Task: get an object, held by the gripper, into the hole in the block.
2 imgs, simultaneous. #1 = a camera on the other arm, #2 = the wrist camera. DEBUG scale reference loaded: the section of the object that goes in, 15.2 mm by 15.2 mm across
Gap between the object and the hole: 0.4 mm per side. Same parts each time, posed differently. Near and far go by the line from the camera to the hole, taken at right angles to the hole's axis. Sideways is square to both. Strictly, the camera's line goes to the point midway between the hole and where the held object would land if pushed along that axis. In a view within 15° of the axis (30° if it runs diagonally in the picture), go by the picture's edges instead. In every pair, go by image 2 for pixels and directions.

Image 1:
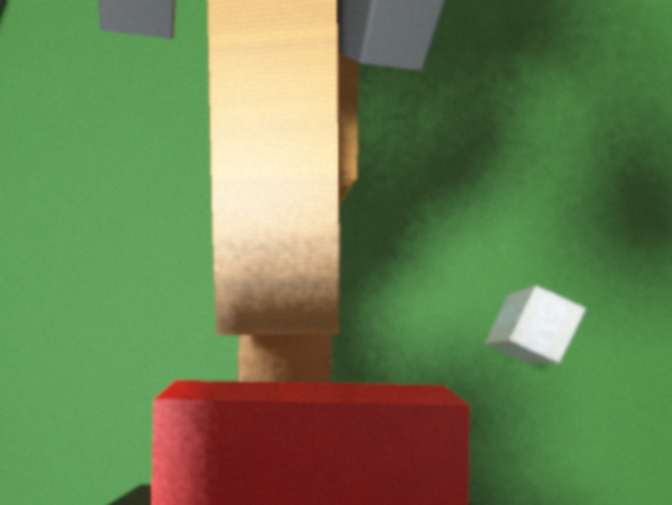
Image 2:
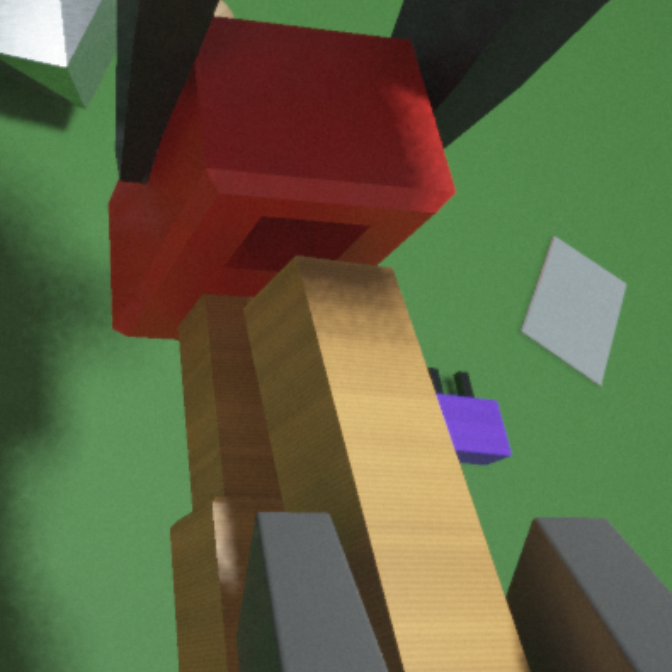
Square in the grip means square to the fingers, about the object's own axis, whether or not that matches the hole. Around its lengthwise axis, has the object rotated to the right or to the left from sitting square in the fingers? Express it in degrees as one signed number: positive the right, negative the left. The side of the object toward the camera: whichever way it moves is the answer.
+17
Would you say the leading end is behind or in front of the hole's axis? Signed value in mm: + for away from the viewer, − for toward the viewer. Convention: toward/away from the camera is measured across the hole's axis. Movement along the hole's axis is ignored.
+0.9
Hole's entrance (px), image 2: [293, 247]
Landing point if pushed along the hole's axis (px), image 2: [308, 248]

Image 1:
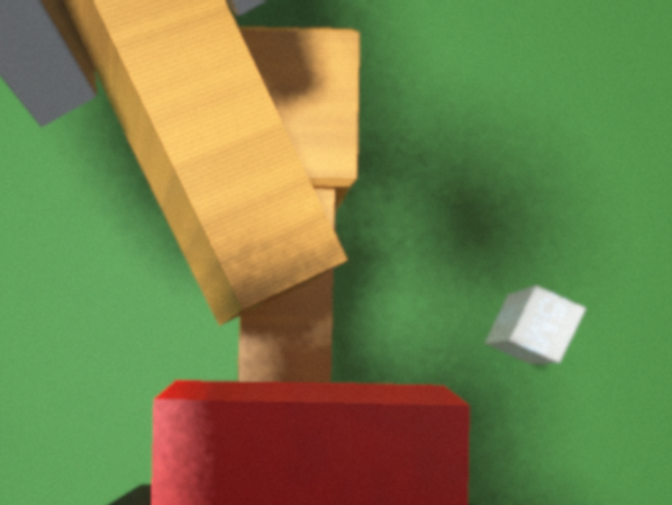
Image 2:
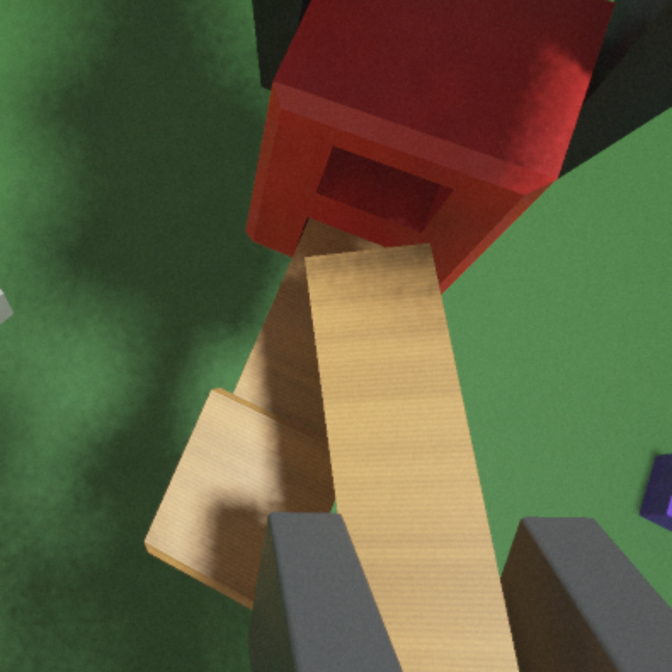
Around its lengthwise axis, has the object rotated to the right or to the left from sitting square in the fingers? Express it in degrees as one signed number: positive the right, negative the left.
-21
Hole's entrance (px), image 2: [379, 191]
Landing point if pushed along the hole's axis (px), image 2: [396, 198]

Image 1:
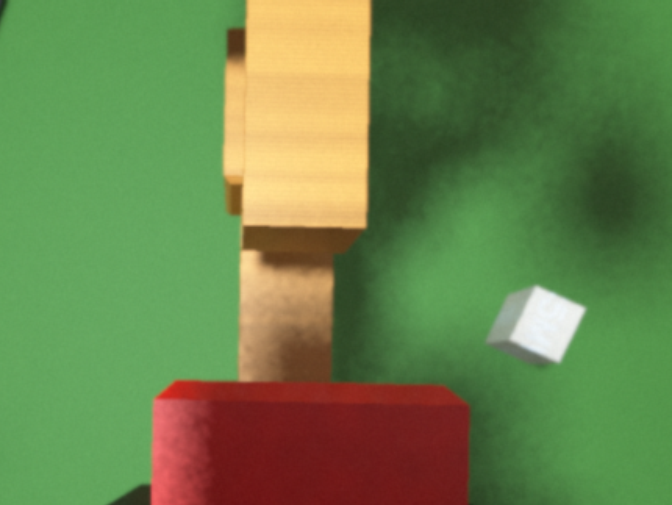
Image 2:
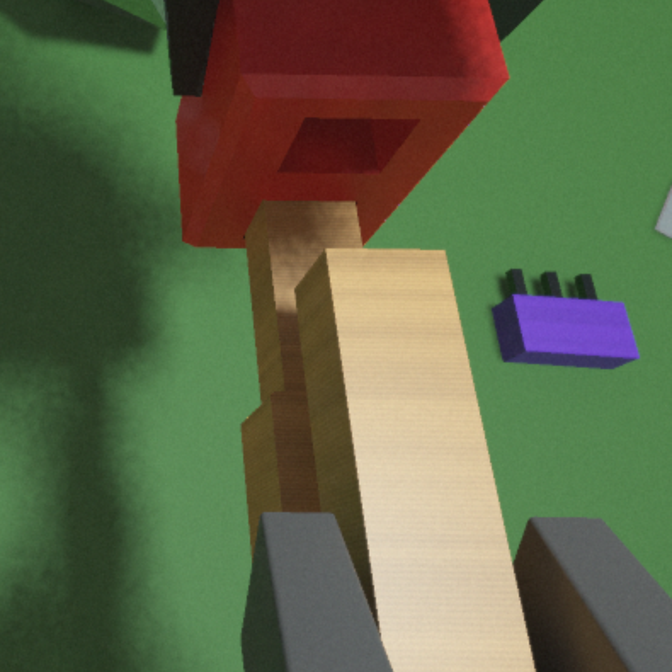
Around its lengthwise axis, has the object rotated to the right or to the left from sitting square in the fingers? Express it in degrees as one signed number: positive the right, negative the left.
0
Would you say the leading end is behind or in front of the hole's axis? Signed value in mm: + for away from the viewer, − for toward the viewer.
0.0
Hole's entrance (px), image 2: [344, 147]
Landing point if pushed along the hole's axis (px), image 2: [344, 147]
